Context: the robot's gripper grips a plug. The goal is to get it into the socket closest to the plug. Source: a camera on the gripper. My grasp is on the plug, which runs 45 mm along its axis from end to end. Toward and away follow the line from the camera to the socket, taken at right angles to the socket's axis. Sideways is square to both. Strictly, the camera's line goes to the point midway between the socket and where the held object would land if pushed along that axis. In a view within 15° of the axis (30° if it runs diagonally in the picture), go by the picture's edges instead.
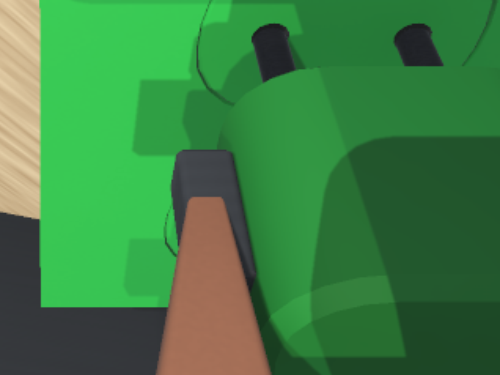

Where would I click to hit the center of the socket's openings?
(341, 37)
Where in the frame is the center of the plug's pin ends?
(340, 37)
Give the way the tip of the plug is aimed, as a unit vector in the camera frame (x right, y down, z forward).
[0.00, -0.72, 0.69]
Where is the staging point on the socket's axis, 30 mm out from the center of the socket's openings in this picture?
(407, 222)
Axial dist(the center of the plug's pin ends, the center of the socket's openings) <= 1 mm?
Yes
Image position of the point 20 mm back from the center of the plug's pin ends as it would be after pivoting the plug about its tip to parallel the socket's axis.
(381, 153)
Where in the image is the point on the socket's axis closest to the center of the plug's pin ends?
(341, 37)
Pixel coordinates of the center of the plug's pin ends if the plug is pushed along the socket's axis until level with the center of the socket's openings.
(339, 37)
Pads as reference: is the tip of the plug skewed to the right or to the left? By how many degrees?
0°
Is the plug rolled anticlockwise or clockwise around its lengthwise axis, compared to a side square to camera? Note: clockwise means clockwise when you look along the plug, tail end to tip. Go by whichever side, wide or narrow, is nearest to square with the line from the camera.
Clockwise
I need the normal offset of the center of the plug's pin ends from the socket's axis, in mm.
0.2
